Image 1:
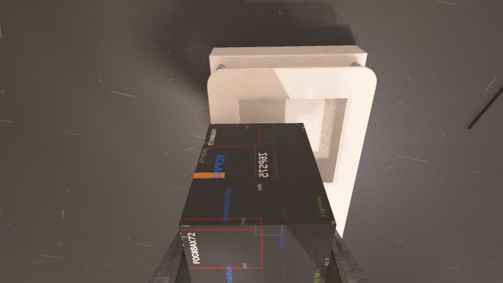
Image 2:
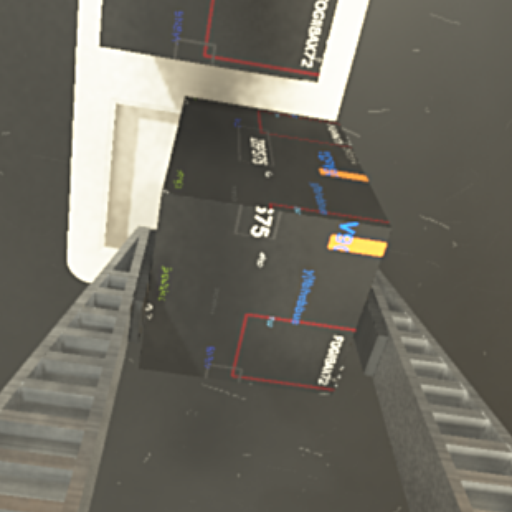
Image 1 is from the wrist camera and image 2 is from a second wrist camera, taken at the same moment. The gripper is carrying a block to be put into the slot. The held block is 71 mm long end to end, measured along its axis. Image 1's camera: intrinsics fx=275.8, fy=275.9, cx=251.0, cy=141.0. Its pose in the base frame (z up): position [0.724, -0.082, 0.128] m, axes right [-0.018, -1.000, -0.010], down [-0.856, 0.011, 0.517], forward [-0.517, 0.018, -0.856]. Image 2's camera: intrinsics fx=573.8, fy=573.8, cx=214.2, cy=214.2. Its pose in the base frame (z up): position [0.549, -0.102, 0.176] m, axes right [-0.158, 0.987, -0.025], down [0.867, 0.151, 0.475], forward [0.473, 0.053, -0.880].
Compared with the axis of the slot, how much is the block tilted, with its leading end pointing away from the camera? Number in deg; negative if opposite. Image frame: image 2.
0
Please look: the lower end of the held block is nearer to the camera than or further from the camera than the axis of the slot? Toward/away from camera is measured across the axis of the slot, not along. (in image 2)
nearer
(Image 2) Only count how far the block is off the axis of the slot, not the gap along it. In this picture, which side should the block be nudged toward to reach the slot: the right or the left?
It should be nudged toward the left.
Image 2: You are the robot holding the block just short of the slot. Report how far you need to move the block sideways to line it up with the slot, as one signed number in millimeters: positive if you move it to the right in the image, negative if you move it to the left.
-20.3 mm
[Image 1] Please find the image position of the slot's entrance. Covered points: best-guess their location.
x=290, y=145
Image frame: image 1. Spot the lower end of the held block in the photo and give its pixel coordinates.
x=256, y=161
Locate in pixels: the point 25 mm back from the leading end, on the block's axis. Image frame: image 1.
x=256, y=190
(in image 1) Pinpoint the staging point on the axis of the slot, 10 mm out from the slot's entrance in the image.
x=292, y=155
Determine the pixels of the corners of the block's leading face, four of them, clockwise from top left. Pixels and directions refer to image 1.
x=209, y=123, x=303, y=122, x=296, y=194, x=217, y=194
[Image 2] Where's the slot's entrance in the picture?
x=188, y=193
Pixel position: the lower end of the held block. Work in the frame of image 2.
x=247, y=178
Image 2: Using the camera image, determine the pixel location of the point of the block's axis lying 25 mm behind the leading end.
x=249, y=212
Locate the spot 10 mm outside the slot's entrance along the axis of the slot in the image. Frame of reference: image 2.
x=186, y=206
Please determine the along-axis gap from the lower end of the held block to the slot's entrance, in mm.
1.4 mm
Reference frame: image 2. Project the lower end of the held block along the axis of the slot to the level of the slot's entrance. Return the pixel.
x=247, y=176
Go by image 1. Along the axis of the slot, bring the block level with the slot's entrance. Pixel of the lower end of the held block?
x=256, y=160
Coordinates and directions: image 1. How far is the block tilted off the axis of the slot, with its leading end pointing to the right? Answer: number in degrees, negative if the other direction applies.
0
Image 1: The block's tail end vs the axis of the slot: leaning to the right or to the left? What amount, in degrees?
0°
